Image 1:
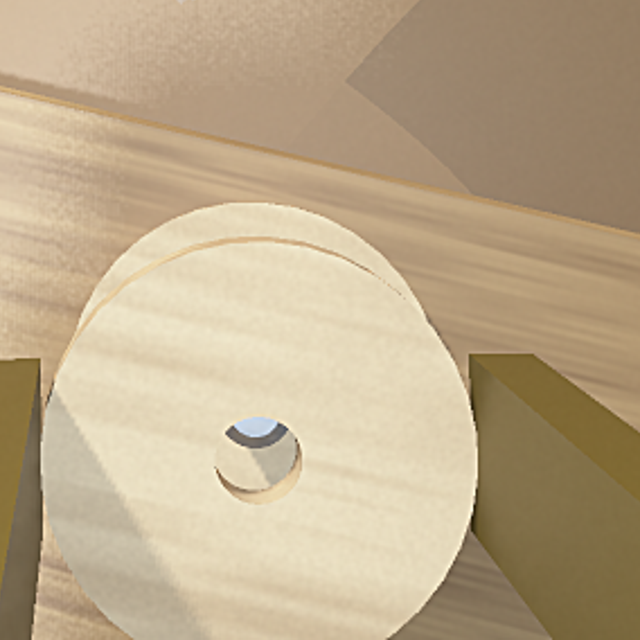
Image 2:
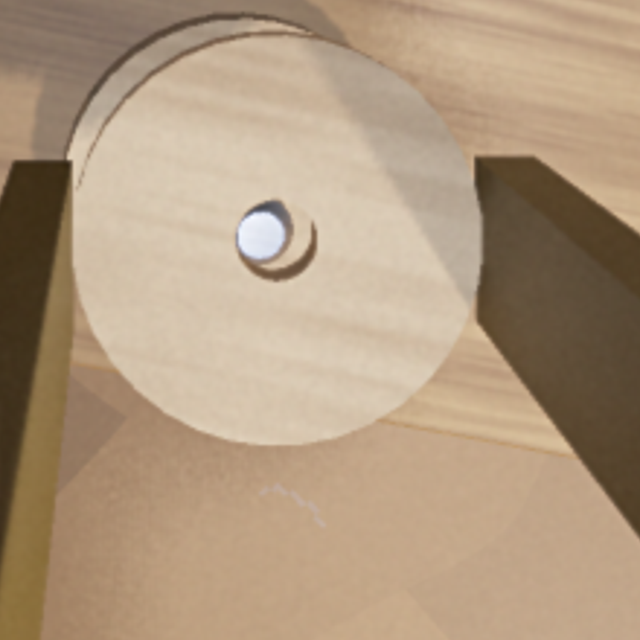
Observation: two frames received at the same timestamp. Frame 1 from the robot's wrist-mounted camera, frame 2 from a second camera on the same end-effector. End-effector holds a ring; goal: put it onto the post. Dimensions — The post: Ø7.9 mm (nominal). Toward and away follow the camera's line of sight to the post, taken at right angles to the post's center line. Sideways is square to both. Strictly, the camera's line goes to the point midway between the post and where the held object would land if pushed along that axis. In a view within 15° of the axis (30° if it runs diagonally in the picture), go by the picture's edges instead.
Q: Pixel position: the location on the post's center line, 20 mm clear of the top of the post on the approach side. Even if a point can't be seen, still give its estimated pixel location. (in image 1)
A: (258, 449)
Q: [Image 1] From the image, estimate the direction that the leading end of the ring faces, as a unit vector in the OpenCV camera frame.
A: [0.01, 0.00, 1.00]
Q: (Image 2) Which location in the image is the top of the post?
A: (260, 235)
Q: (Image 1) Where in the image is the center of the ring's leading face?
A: (253, 447)
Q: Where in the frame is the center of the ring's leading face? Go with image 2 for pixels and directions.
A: (272, 229)
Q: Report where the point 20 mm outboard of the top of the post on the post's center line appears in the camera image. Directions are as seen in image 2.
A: (300, 312)
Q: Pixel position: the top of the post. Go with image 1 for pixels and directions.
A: (254, 411)
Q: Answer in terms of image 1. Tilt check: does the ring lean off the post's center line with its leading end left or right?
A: left
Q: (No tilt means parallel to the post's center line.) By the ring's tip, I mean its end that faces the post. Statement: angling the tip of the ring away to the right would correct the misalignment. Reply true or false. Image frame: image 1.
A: true
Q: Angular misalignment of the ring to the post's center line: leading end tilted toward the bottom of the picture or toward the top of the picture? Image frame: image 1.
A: up
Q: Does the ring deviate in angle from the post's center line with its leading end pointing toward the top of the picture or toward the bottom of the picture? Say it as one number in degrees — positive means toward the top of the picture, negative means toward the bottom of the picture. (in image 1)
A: 5
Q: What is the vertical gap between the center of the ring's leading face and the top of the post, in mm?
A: 5.2 mm
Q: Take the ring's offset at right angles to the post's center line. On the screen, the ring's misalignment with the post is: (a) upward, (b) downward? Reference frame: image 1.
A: (b) downward
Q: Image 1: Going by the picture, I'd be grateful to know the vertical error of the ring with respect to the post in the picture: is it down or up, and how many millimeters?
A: Down, 2.6 mm
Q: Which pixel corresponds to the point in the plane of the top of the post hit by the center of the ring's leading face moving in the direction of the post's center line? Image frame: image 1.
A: (253, 438)
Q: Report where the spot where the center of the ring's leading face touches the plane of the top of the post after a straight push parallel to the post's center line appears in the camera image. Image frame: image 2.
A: (262, 212)
